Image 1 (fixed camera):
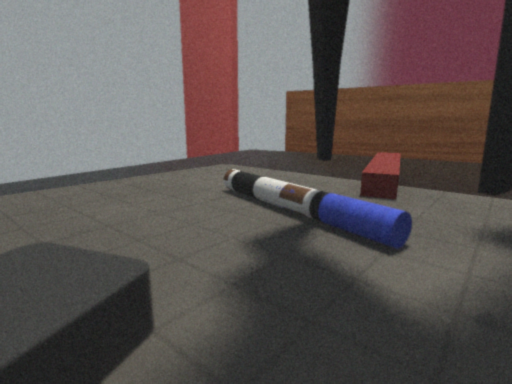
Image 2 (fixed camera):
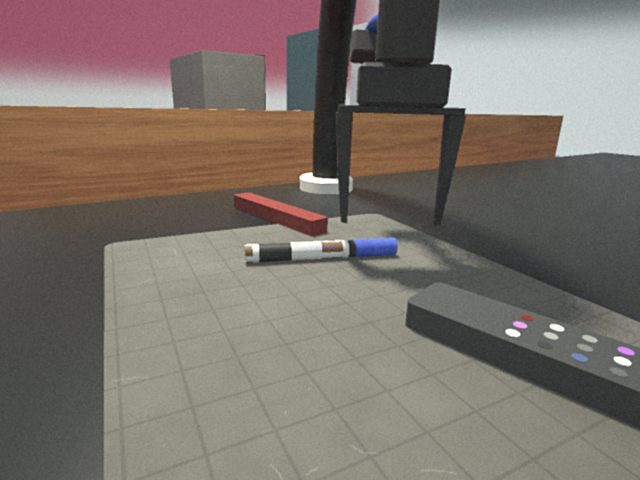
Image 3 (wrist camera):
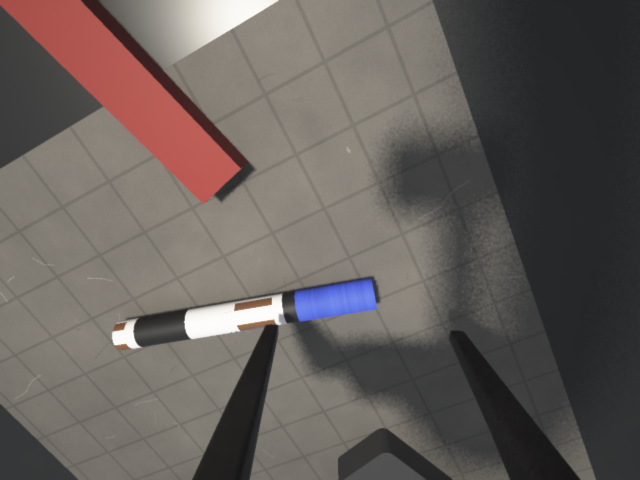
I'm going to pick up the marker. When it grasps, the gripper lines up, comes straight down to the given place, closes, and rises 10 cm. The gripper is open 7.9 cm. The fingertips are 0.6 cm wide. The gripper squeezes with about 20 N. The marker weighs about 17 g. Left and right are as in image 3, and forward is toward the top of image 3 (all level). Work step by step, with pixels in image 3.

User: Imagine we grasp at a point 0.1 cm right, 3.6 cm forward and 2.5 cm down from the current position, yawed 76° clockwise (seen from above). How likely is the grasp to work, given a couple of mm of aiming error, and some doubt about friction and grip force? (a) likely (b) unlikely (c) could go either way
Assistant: Open fingertips: (348, 160) and (376, 308)
Their height above the table: 0.8 cm
Way in: clear.
The fingers overlap it by 0.9 cm from their tips.
They only catch its edge, so the first finger pushes it aside.
Answer: b
